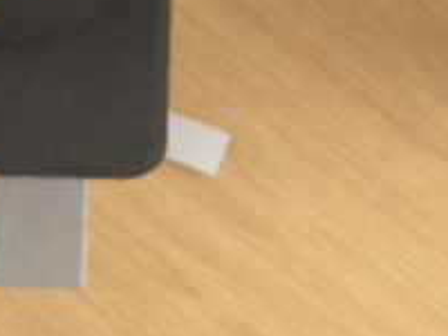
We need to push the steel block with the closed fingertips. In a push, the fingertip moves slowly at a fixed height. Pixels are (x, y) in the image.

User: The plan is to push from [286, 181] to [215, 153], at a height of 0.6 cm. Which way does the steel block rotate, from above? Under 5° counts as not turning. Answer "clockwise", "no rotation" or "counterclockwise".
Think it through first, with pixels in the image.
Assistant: In the image, it goes mostly left.
The center of mass is at [186, 141].
The push's line passes through the center of mass.
Pushing left, through the center of mass, slides it with almost no turn.
Answer: no rotation
